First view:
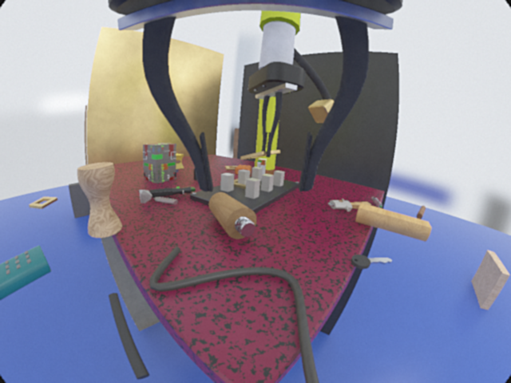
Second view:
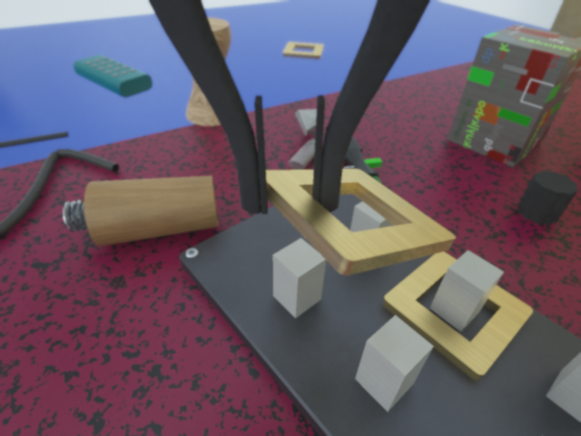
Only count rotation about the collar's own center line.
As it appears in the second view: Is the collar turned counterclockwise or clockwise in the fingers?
counterclockwise
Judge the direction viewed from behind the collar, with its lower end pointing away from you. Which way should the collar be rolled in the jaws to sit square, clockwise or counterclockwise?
clockwise
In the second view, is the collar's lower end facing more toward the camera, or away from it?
away
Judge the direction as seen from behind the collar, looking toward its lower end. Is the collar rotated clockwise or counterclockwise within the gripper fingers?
counterclockwise
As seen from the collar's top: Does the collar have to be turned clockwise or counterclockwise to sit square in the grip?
clockwise
